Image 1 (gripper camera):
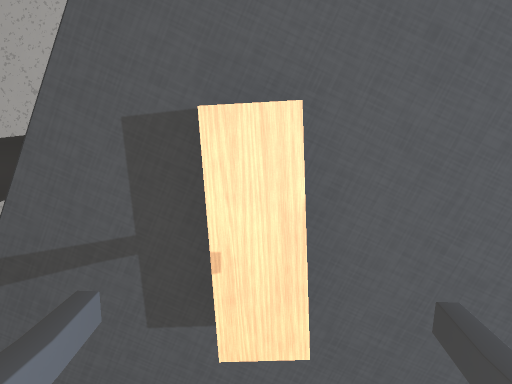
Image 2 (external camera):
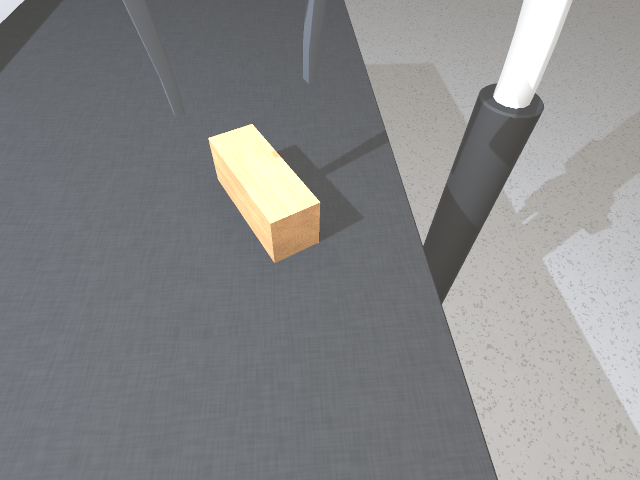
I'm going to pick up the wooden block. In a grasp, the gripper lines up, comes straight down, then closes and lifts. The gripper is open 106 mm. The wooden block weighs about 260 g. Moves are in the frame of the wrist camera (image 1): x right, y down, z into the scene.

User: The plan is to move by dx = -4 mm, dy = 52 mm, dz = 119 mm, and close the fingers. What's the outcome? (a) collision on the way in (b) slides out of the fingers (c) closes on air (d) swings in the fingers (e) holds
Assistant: e
